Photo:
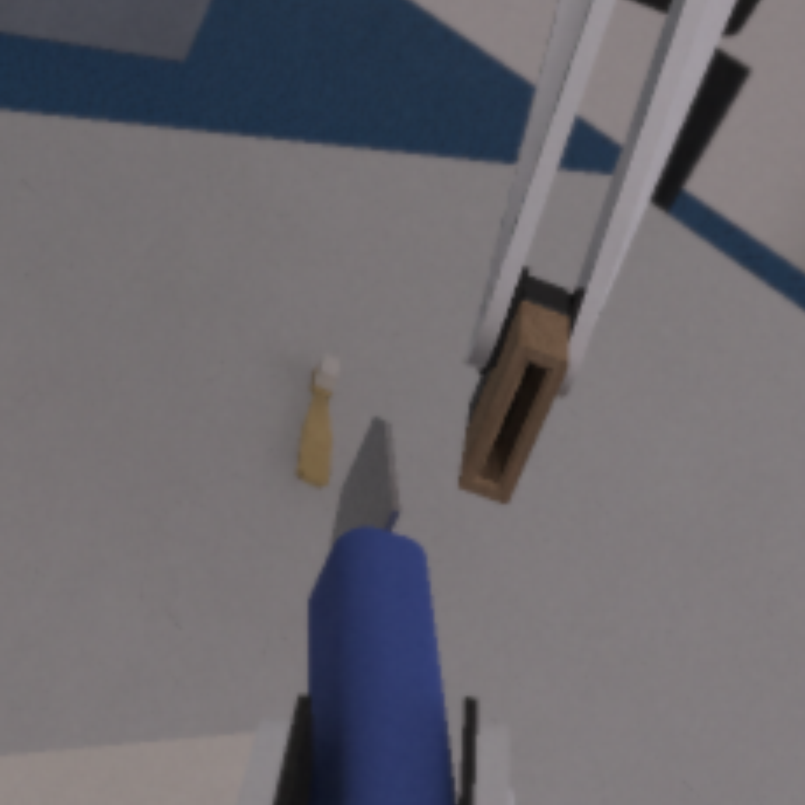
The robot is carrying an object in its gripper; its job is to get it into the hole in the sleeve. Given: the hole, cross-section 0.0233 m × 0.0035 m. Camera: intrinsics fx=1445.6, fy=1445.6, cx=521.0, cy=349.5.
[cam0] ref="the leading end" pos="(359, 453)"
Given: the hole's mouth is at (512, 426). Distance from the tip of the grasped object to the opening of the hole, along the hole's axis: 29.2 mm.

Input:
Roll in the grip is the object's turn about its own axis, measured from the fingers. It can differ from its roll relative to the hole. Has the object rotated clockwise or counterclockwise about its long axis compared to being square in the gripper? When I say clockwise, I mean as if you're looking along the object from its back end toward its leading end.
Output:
Clockwise

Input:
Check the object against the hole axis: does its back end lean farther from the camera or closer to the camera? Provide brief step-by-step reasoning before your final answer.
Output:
If it were straight, the object would be seen about 29° from end-on
It's seen about 31° from end-on
Its back end leans 31 - 29 = 2° farther from the camera, so its leading end points closer to the camera
Final answer: Farther

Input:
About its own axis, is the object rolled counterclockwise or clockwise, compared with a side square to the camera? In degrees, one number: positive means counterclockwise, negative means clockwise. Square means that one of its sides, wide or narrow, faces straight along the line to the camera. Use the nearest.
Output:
-24

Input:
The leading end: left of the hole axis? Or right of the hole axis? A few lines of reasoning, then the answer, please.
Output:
Leading end at (359, 453), hole at (512, 426)
Gap along the axis ≈ 29.2 mm
Pushed straight in, it lands at (382, 370)
Its miss has a component of 137.8 px left
Scale that way ≈ 6.01 px/mm
Offset = 137.8 / 6.01 = 22.9 mm
Final answer: Left

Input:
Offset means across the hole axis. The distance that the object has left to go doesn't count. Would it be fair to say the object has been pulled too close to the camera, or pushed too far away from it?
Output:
pulled

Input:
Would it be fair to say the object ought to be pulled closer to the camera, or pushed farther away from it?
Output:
pushed

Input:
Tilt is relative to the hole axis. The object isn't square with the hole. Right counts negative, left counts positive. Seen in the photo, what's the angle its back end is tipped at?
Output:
-10°

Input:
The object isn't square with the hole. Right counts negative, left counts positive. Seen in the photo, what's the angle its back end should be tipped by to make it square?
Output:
10°
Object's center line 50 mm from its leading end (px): (372, 676)
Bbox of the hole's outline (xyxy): [478, 364, 547, 486]
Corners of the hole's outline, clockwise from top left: (528, 364), (547, 371), (497, 486), (478, 479)
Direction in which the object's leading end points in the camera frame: [-0.13, -0.45, 0.88]
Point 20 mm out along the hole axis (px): (507, 485)
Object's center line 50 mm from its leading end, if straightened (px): (301, 658)
